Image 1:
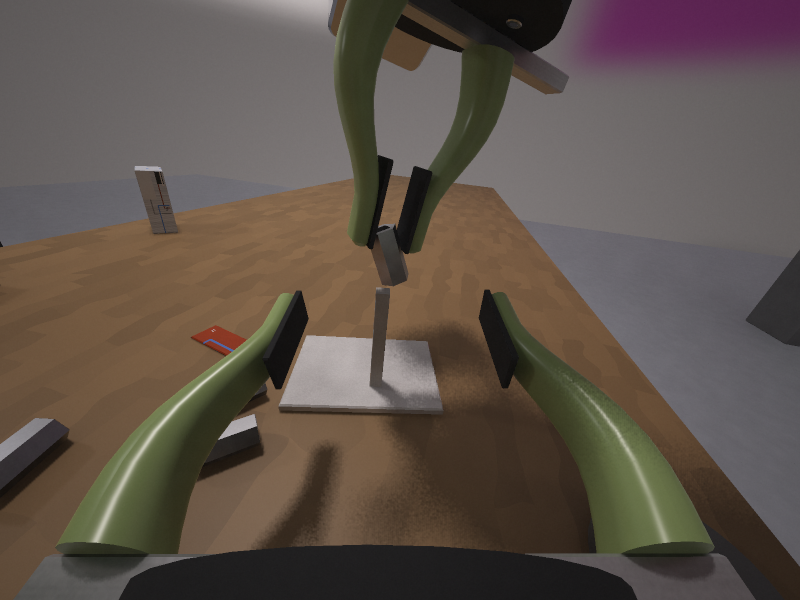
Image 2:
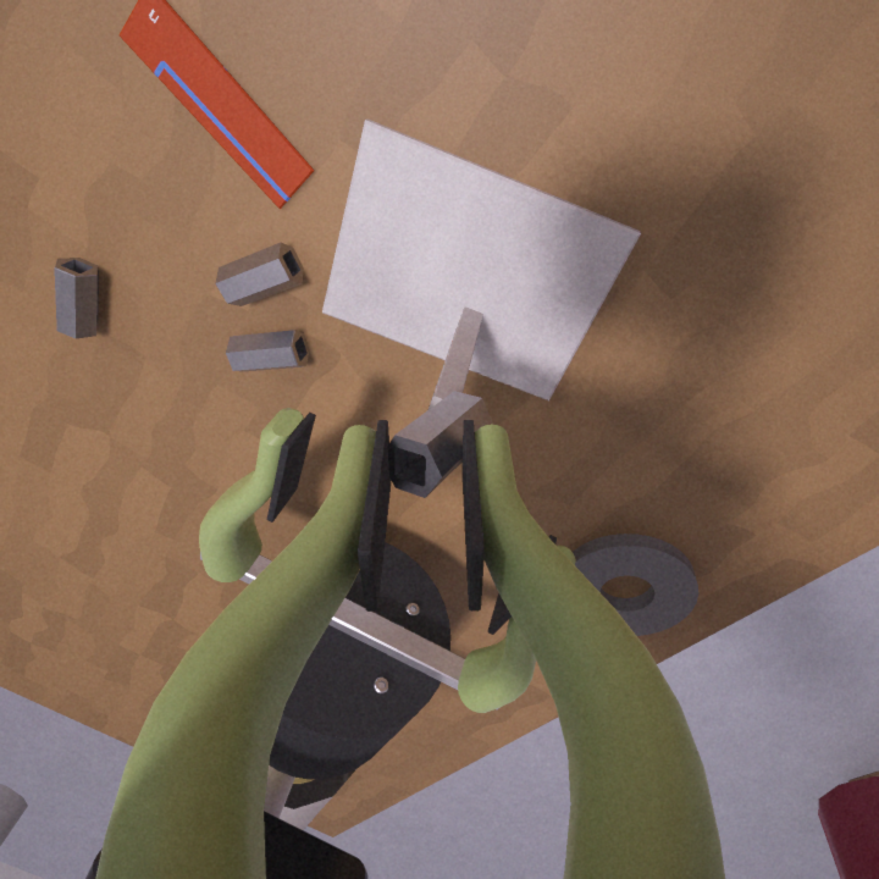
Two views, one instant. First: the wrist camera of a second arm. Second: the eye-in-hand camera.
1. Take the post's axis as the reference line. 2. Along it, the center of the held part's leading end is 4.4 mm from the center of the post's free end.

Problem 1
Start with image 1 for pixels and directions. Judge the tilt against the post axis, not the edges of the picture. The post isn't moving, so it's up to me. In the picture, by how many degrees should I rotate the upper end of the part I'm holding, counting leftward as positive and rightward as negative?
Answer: -20.3°

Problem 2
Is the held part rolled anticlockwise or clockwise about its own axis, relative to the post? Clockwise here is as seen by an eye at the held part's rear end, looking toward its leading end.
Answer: Anticlockwise

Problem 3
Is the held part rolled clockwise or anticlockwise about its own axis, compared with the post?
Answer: Anticlockwise

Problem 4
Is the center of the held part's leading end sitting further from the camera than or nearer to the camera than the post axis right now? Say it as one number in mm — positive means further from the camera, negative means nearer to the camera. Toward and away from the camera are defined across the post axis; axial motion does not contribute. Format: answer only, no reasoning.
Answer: 4

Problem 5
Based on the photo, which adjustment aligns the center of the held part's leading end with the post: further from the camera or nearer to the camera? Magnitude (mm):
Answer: 4 mm nearer
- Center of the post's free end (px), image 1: [383, 290]
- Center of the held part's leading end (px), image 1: [395, 279]
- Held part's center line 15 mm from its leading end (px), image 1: [386, 249]
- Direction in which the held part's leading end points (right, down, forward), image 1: [0.25, 0.84, 0.48]
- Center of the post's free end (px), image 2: [442, 411]
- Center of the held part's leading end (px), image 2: [467, 418]
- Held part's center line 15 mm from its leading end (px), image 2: [434, 446]
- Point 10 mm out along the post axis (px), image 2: [434, 435]
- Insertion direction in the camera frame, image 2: [0.16, -0.56, 0.81]
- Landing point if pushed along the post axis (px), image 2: [469, 408]
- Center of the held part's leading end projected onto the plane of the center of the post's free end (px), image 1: [394, 288]

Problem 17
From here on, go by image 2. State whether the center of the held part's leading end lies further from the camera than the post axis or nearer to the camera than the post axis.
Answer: Nearer

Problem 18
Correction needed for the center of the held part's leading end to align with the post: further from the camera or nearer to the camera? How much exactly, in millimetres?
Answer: 3 mm further
